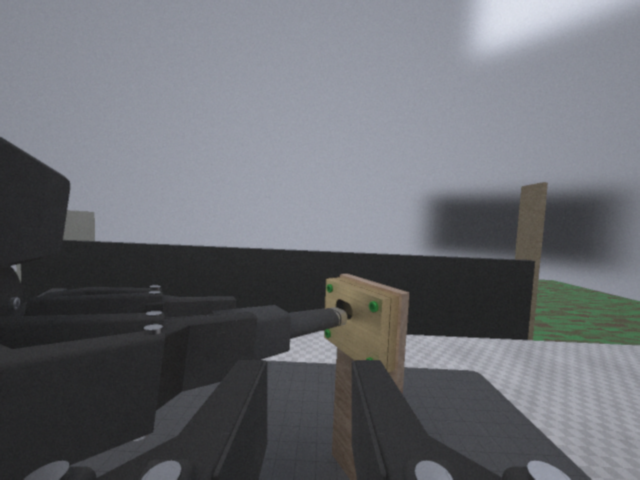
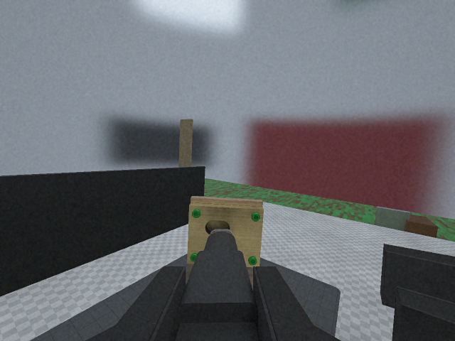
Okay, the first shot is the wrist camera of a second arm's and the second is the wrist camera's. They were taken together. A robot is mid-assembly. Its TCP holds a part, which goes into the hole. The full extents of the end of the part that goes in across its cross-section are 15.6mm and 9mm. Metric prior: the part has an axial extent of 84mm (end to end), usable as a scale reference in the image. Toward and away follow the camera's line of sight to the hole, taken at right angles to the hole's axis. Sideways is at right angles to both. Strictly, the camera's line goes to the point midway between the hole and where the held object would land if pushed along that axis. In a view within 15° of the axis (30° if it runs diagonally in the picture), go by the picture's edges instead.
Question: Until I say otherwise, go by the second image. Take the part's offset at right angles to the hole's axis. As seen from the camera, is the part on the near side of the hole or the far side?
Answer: far

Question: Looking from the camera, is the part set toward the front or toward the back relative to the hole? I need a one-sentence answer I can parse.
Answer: It is set toward the back.

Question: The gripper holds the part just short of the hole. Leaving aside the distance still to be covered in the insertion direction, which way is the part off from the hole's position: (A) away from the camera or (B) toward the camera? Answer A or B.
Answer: A

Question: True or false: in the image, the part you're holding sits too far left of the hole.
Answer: False

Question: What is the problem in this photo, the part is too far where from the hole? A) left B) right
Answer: B

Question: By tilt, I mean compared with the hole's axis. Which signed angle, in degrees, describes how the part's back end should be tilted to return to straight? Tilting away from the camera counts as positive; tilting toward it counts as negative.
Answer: +2°

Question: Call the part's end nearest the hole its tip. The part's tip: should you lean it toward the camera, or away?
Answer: toward

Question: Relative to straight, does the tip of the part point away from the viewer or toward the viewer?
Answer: away
